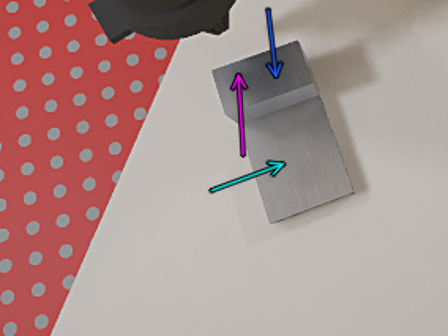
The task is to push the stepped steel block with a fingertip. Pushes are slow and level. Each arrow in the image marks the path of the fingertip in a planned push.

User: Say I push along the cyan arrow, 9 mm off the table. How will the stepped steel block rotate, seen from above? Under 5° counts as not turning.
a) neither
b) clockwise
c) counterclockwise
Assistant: c
